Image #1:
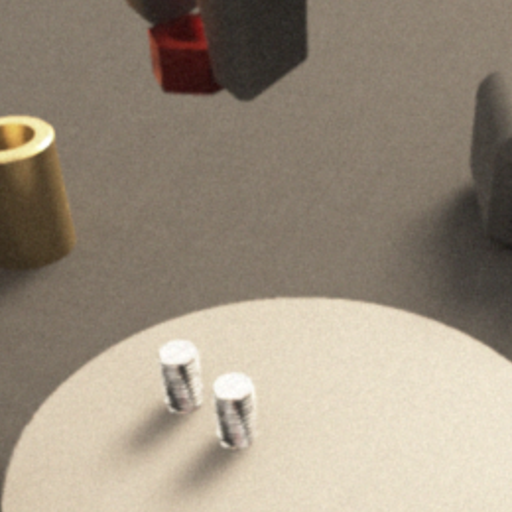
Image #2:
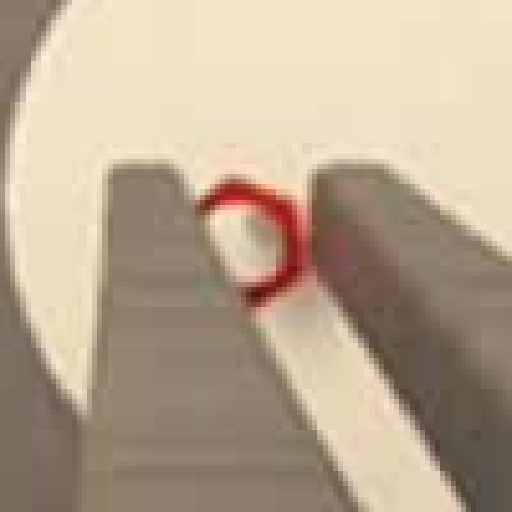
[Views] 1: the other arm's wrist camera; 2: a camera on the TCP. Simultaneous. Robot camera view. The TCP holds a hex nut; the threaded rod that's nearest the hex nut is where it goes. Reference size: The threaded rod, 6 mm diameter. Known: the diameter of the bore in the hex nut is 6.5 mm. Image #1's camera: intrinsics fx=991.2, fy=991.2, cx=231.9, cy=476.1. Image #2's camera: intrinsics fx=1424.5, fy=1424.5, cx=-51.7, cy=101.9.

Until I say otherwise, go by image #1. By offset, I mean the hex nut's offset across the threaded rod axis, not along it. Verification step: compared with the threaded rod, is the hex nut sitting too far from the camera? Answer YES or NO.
YES
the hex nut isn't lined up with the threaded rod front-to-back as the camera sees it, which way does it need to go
forward, toward the camera
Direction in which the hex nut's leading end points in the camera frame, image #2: [0.25, 0.04, 0.97]
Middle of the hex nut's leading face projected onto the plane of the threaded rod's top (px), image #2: (262, 215)
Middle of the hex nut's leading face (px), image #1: (200, 77)
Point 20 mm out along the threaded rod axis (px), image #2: (266, 231)
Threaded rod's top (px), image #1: (232, 385)
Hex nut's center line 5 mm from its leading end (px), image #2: (239, 245)
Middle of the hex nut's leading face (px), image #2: (242, 241)
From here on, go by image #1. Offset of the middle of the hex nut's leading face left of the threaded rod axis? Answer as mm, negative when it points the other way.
0
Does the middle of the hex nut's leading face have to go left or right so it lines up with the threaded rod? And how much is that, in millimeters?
0 mm
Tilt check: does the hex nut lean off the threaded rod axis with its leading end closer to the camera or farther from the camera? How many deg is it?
0 deg
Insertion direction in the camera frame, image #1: [0.08, 0.71, 0.70]
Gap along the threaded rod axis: 44 mm
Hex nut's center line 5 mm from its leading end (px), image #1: (196, 31)
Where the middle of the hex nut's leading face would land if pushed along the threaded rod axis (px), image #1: (231, 380)
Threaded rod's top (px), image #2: (272, 221)
